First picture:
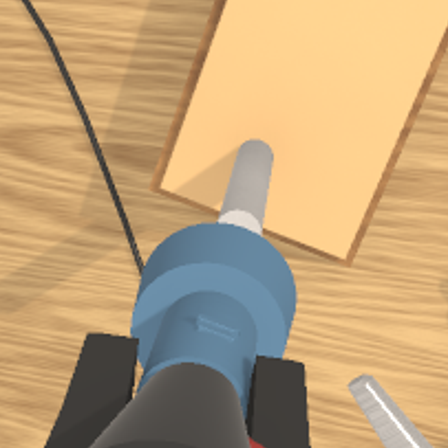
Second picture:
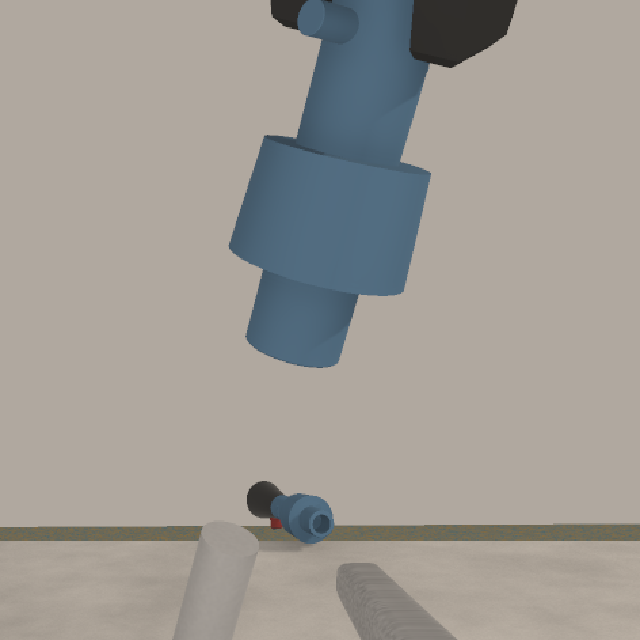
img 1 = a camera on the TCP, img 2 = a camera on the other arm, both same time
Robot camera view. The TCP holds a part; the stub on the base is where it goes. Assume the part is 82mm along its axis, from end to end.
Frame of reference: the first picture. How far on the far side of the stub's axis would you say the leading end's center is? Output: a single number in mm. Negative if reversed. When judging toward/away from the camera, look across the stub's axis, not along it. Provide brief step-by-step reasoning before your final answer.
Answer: The first picture: leading end at x=225, y=270, stub at x=238, y=232
The second picture: leading end at x=291, y=349, stub at x=230, y=538
Let g be the gap along the axis, d the offset away from the first picture's camera, and s the offset to the right in the first picture
s ≈ -0.7 mm
In the first picture it looks 7.0 mm out along the axis: 0.31 g + 0.95 d + 0.01 s = 7.0
In the second picture it looks 28.8 mm out along the axis: 0.85 g - 0.43 d - 0.29 s = 28.8
Solving: g = 32.1 mm, d = -3.1 mm
So: -3.1
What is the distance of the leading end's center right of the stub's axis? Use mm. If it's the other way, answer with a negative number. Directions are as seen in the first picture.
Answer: -0.7
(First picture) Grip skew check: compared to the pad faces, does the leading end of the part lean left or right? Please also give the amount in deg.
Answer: 4° right
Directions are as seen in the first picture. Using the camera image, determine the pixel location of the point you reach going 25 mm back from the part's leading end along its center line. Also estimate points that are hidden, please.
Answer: x=211, y=324
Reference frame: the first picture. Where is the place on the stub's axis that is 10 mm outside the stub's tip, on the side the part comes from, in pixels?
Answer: x=234, y=247
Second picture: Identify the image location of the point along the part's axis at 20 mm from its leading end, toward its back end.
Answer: x=328, y=218
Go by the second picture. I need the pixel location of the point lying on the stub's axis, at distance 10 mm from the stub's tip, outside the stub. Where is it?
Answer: x=245, y=483
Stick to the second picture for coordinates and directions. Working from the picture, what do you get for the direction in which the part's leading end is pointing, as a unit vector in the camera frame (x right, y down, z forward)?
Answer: [-0.20, 0.93, 0.31]
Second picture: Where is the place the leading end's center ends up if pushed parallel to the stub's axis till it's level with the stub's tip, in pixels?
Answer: x=239, y=530
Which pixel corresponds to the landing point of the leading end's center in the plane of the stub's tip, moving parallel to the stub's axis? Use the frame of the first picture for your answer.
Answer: x=238, y=216
